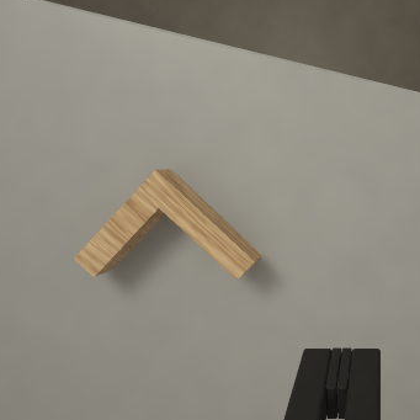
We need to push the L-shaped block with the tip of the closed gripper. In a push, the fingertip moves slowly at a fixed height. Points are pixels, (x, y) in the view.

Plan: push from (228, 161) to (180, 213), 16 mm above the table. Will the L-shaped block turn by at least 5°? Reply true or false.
false
